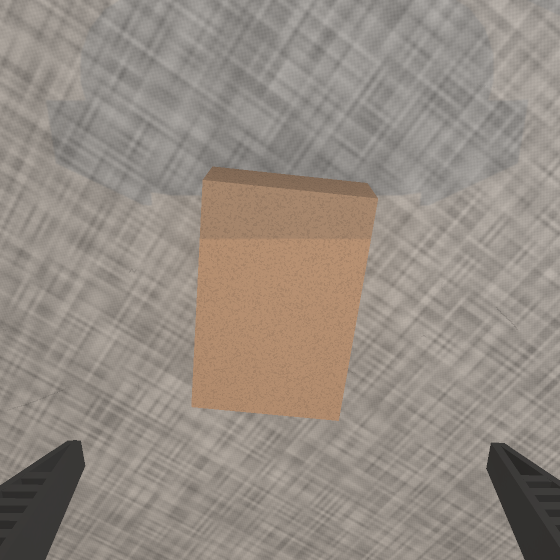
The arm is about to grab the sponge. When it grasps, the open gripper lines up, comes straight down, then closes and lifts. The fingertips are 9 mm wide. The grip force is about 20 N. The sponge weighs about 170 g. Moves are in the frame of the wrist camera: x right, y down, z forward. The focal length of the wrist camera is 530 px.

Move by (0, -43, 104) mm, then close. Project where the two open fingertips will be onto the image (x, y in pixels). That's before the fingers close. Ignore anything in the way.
(164, 288) and (399, 288)

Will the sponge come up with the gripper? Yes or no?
Yes
